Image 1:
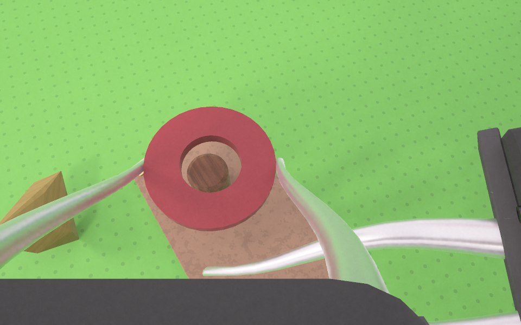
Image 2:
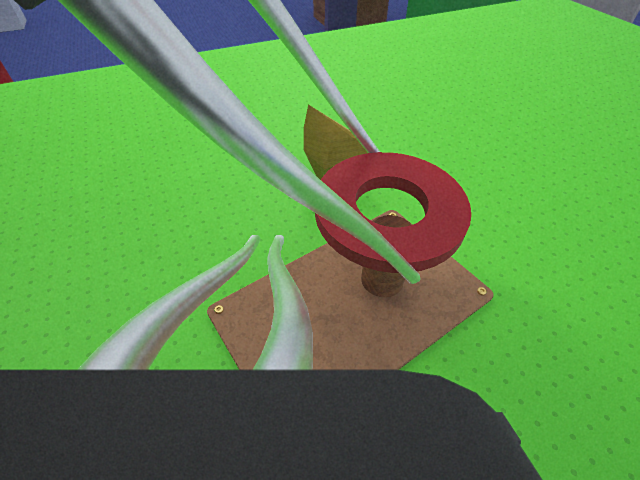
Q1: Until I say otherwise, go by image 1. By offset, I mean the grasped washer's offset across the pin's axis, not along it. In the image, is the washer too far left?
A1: No
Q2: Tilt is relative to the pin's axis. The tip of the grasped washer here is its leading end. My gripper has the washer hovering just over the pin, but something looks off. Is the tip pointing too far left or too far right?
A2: Too far left.
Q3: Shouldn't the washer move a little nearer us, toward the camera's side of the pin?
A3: No
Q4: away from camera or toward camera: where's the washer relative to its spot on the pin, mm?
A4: toward camera, 5.2 mm
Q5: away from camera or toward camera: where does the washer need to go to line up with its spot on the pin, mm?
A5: away from camera, 5.2 mm
